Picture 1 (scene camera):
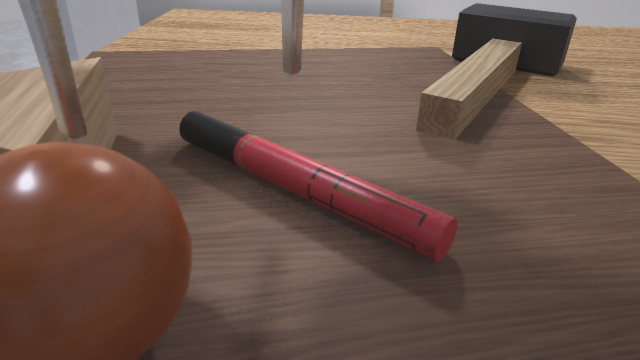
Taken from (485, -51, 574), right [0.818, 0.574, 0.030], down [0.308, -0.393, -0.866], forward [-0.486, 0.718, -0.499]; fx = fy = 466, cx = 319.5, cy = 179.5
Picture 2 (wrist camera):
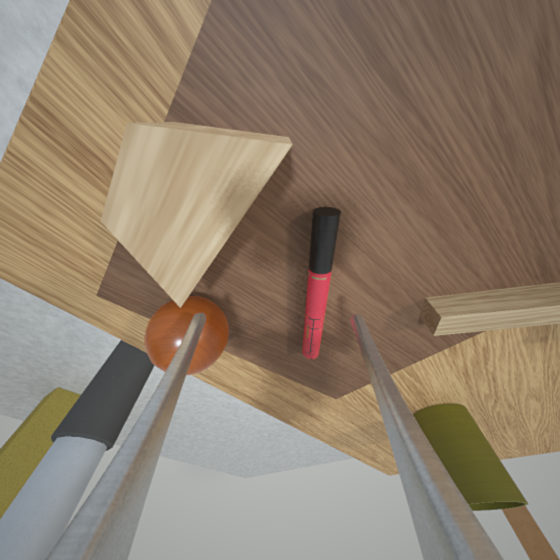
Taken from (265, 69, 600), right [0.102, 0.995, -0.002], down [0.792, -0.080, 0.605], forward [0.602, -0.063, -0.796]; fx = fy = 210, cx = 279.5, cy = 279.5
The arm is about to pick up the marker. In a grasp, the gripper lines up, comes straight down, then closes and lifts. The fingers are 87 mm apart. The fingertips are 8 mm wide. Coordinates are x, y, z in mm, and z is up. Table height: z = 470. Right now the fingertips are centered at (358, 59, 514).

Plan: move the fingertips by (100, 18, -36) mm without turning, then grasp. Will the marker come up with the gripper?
No

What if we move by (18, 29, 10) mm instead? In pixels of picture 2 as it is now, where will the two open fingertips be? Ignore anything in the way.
(256, 346) and (401, 347)

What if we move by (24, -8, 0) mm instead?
(205, 342) and (335, 343)

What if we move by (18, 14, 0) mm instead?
(236, 334) and (370, 335)

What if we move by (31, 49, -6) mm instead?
(291, 336) and (415, 337)

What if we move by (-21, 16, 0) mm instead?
(221, 287) and (384, 288)

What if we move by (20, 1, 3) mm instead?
(215, 341) and (350, 342)

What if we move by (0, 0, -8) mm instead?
(209, 306) and (347, 307)
